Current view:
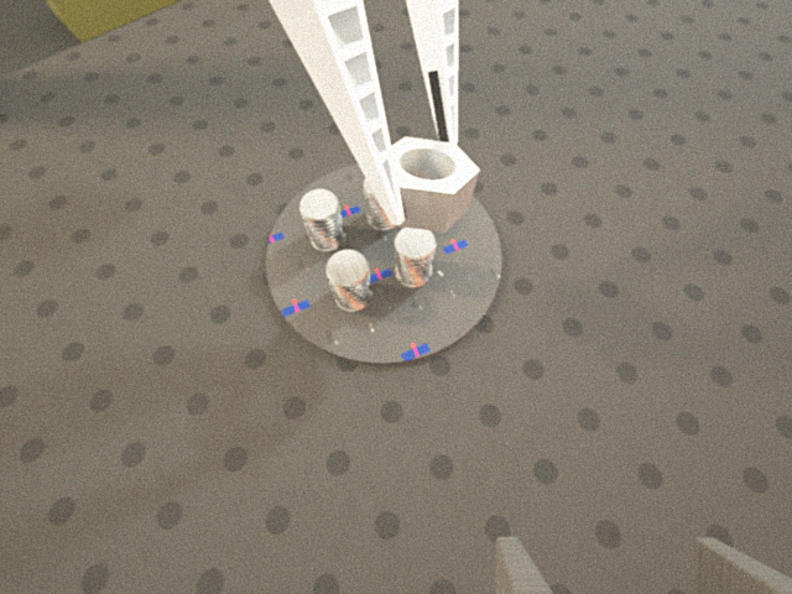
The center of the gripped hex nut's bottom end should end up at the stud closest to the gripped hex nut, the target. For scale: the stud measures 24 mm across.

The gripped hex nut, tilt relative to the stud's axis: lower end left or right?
left
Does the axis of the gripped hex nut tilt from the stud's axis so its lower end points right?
no
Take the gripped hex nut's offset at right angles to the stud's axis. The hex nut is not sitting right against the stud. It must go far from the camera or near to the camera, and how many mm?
Far from the camera, by 6.5 mm.
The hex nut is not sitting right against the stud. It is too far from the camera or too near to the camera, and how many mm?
Too near to the camera, by 6.5 mm.
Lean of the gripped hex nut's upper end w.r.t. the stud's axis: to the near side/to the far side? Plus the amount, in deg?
far side, 14°
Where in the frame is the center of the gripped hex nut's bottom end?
(421, 202)
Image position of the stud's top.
(415, 241)
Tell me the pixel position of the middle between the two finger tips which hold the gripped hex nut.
(426, 191)
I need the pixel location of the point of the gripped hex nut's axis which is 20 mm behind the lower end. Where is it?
(427, 164)
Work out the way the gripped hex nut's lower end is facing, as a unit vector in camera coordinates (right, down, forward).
[-0.08, 0.63, 0.77]
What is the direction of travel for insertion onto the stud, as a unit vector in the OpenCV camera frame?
[0.00, 0.43, 0.90]
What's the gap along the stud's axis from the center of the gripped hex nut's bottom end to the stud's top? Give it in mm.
41.6 mm
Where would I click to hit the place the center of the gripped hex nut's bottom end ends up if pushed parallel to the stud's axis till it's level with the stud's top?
(416, 250)
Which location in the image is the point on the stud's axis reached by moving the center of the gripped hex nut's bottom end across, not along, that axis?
(419, 191)
